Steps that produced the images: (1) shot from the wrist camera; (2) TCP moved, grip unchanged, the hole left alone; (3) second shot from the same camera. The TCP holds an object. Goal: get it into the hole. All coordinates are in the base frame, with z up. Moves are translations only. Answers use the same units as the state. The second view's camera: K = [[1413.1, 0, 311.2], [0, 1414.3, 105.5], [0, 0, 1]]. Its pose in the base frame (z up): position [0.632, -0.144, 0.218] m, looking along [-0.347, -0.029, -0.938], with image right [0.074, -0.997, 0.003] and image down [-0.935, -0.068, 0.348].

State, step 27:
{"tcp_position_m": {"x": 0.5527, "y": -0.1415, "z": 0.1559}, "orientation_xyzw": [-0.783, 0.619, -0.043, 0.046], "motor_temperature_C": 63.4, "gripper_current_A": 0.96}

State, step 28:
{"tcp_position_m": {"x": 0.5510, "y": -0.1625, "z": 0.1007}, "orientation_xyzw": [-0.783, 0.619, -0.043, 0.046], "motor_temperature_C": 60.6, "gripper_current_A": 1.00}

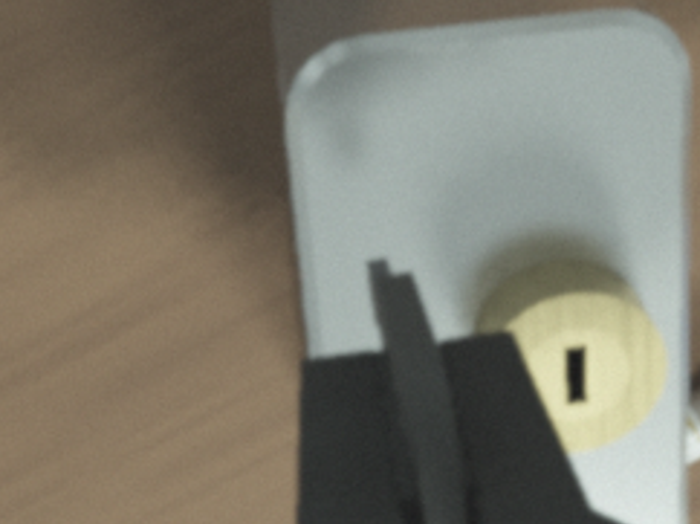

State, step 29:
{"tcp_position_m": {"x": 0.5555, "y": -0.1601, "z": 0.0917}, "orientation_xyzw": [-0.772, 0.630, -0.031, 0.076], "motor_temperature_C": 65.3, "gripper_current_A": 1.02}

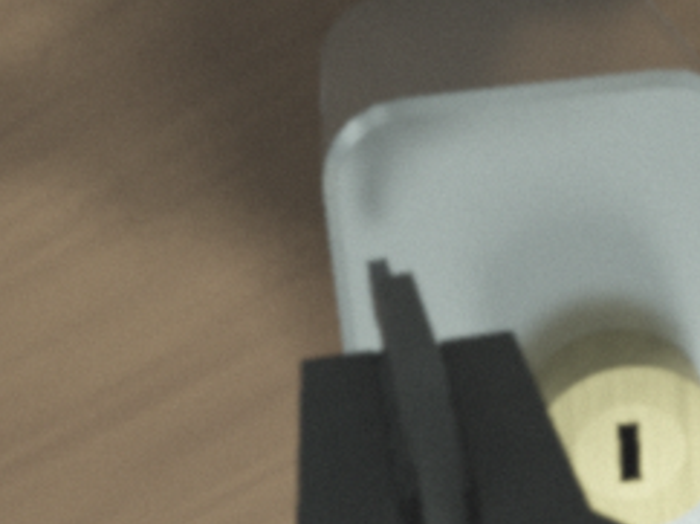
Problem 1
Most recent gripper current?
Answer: 1.02 A

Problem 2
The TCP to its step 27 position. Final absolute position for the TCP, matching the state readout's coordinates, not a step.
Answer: {"x": 0.5527, "y": -0.1415, "z": 0.1559}

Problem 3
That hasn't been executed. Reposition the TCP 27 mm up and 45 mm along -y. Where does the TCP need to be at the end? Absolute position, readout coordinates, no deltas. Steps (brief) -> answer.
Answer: Now at {"x": 0.5555, "y": -0.1601, "z": 0.0917}
Move by {"x": 0.0000, "y": -0.0450, "z": 0.0270}
x: 0.5555 + 0.0000 = 0.5555
y: -0.1601 - 0.0450 = -0.2051
z: 0.0917 + 0.0270 = 0.1187
=> {"x": 0.5555, "y": -0.2051, "z": 0.1187}
